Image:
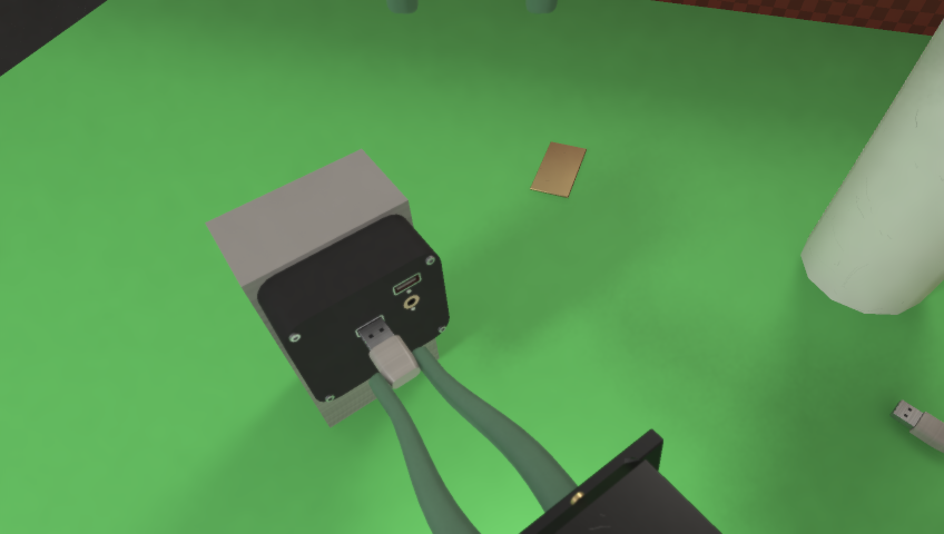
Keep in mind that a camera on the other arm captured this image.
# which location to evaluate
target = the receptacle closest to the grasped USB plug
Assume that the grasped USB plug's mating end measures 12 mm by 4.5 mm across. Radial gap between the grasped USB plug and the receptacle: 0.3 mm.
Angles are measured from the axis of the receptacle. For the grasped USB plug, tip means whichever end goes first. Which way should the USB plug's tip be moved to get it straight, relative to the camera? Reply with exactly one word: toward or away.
away

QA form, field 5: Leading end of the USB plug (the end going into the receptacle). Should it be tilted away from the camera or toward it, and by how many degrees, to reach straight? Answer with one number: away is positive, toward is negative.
4°

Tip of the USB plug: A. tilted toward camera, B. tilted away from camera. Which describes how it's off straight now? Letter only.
A
